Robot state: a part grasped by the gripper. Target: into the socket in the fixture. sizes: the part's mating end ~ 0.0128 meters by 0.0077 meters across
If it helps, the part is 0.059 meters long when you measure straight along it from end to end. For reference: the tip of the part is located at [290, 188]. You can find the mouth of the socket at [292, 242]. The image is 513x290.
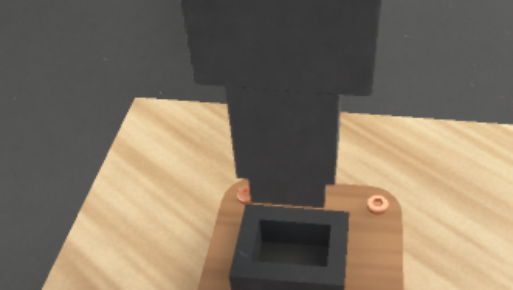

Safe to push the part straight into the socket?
Yes. It's lined up and straight, so guide it straight in.
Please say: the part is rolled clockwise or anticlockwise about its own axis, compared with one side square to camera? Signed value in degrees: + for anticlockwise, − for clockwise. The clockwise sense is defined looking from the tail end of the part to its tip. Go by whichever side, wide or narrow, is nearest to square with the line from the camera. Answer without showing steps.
-9
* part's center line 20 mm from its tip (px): [287, 108]
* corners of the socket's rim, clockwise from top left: [259, 219], [331, 224], [327, 266], [251, 260]
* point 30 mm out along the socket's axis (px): [288, 138]
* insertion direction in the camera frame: [-0.04, 0.75, 0.66]
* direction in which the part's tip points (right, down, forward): [-0.04, 0.75, 0.66]
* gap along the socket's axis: 16.9 mm
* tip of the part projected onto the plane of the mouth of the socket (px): [292, 242]
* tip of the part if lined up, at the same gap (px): [290, 188]
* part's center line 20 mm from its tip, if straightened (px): [287, 108]
